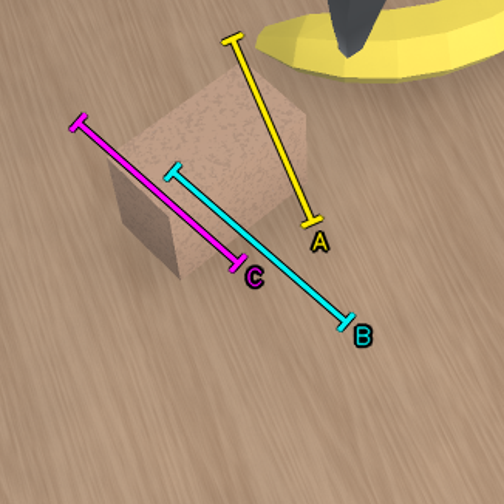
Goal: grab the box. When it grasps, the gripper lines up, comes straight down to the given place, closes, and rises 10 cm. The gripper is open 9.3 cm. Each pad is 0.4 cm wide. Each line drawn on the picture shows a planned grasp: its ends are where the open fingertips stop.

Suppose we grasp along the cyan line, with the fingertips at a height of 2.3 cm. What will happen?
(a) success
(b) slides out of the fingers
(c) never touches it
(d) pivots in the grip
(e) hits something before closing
e
